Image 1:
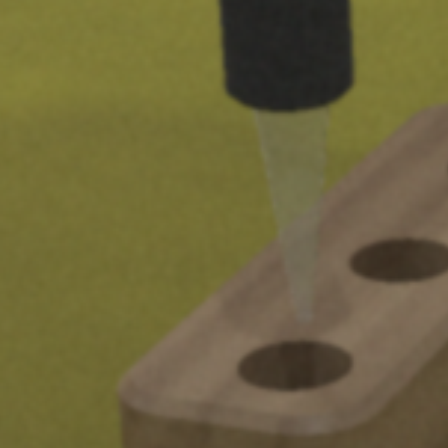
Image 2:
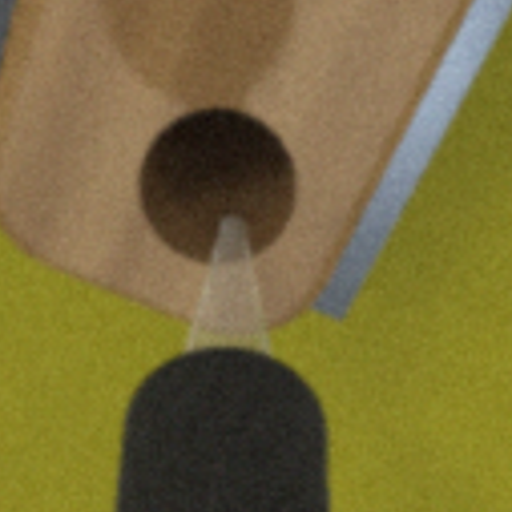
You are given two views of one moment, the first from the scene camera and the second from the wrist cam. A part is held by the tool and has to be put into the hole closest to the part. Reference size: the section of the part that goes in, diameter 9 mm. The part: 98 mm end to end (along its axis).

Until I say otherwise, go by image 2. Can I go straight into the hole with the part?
Yes. It's lined up and straight, so guide it straight in.
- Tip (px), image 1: [304, 319]
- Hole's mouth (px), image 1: [295, 365]
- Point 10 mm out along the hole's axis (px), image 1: [290, 287]
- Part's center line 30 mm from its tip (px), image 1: [289, 78]
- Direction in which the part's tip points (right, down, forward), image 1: [0.03, 0.93, 0.37]
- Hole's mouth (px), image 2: [217, 189]
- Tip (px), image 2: [233, 226]
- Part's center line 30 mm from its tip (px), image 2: [224, 444]
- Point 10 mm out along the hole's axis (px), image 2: [214, 251]
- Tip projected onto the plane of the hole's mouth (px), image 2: [234, 190]
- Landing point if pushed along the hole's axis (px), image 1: [307, 365]
